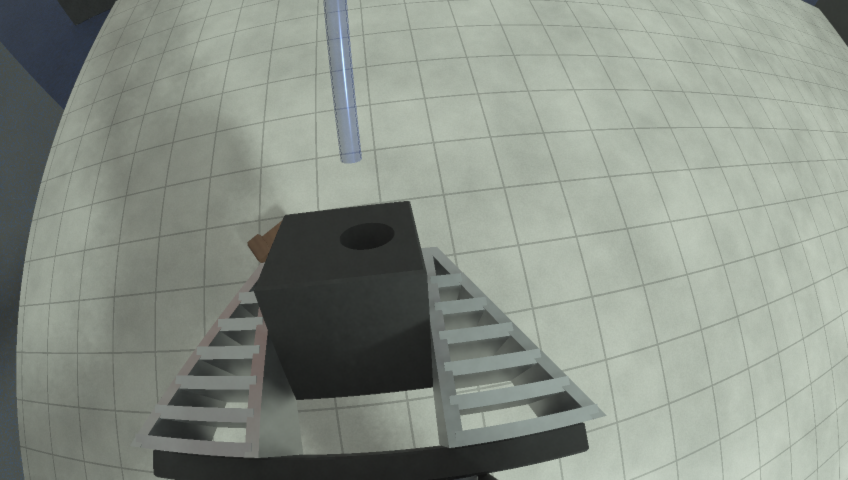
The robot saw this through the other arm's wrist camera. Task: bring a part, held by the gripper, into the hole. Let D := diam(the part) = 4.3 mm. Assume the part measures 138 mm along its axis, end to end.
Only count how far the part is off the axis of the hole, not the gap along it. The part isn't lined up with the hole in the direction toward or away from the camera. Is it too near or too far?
Too far
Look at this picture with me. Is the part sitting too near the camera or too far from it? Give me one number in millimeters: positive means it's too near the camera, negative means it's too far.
-1.0 mm
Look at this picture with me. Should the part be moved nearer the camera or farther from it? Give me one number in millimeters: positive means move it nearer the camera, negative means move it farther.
+1.0 mm
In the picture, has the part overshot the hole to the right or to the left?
It has overshot to the left.
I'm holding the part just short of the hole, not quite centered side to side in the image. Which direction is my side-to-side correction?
Rightward.
